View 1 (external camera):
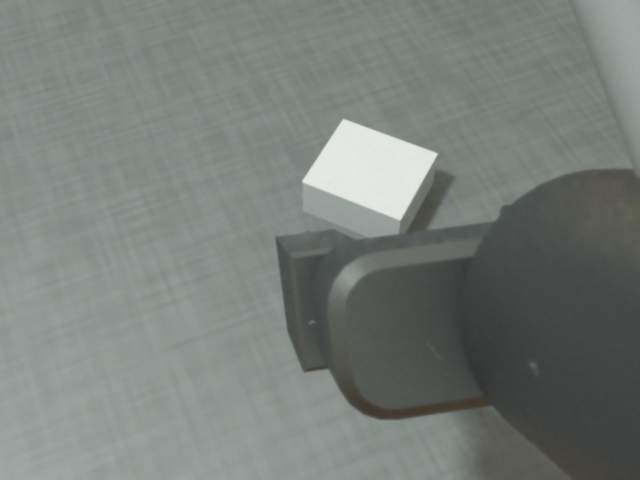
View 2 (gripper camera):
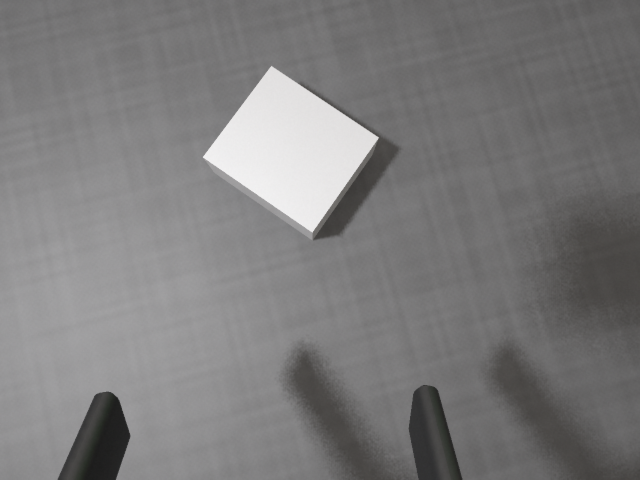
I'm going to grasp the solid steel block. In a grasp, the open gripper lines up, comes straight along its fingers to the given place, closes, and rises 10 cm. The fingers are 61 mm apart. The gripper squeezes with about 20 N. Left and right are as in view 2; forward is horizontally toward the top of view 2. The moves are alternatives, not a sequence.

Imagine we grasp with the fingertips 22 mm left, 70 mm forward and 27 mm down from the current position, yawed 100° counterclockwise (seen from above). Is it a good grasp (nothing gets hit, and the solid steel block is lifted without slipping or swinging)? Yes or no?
No

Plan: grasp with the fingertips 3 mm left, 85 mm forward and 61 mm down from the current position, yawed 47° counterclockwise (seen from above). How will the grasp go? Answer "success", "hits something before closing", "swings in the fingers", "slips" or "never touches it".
success

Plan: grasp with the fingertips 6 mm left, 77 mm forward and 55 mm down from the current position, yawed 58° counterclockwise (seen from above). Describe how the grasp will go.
It's held firmly, and lifts cleanly.

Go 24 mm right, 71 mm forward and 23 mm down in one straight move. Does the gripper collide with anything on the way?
No

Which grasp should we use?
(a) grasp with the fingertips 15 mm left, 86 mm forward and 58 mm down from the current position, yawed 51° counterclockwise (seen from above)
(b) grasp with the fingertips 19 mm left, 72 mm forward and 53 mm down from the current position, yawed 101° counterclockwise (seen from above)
(a)

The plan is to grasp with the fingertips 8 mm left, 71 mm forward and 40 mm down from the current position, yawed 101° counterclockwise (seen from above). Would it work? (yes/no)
no
